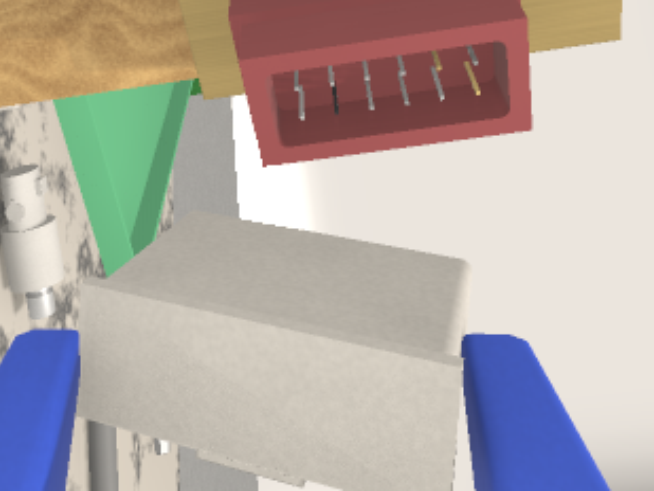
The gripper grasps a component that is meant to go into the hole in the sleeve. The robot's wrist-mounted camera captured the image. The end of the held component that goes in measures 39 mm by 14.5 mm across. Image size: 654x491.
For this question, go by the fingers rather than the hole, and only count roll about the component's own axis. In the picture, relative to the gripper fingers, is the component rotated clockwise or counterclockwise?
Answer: It's rotated clockwise.
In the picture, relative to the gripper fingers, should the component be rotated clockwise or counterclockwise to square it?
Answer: It should be rotated counterclockwise.
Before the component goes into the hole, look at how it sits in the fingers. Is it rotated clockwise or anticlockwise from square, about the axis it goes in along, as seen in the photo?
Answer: It's rotated clockwise from square.
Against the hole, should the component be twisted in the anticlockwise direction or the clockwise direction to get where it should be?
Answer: anticlockwise
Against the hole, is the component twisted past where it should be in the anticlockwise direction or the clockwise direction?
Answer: clockwise
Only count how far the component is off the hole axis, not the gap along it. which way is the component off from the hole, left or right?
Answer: left
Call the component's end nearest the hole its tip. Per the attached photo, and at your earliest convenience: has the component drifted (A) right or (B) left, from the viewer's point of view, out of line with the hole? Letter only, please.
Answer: B
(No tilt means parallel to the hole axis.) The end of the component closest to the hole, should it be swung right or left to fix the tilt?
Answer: It should be swung left.
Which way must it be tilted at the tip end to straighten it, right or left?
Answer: left
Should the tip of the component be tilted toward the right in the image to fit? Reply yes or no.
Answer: no
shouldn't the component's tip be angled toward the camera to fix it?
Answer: yes
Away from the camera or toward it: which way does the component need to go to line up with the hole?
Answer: toward
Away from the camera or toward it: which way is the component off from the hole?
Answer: away
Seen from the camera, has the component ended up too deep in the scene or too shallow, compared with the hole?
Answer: Too deep
